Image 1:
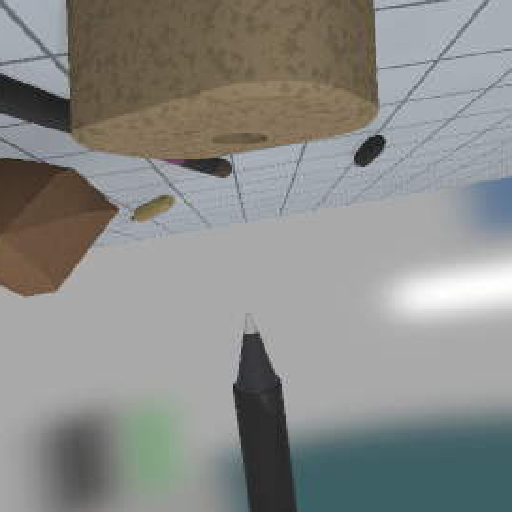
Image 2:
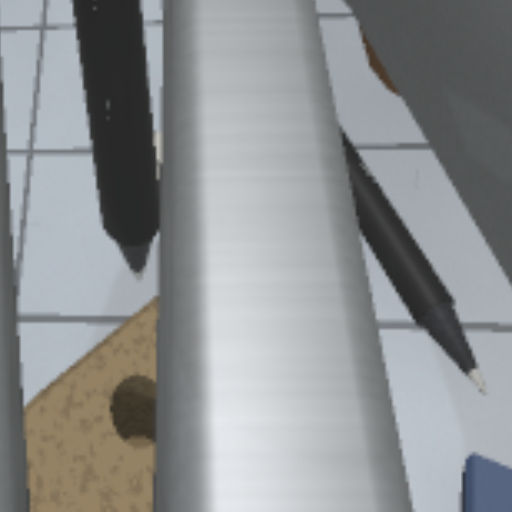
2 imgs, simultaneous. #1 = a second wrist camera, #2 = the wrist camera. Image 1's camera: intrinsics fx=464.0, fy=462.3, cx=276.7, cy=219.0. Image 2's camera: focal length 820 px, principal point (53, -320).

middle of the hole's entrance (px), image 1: (239, 139)
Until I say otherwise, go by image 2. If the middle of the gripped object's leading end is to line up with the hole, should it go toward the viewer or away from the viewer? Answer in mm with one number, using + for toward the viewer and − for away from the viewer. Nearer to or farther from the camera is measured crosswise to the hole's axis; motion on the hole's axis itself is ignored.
+4.3
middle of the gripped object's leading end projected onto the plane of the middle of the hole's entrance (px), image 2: (139, 378)
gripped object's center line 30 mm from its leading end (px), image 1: (267, 468)
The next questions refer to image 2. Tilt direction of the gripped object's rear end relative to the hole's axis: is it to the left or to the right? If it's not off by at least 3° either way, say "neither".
left
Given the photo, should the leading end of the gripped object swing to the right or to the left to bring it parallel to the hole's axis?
left
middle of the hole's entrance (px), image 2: (139, 410)
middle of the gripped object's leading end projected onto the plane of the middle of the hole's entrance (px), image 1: (240, 144)
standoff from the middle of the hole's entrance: 30.9 mm
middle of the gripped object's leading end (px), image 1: (248, 313)
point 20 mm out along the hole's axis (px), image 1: (245, 254)
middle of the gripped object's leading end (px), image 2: (138, 278)
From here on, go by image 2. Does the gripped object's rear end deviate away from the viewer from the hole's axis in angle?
yes
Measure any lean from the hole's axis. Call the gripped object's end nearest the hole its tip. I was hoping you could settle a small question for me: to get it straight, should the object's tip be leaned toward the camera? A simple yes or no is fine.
No
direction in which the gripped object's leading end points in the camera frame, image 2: [0.12, 0.93, 0.34]
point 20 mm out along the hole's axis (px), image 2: (139, 348)
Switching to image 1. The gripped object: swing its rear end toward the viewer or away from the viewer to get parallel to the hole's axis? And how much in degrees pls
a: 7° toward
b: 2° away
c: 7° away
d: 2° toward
a
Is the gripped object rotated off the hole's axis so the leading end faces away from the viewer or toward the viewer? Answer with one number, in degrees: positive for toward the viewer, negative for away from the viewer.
+7
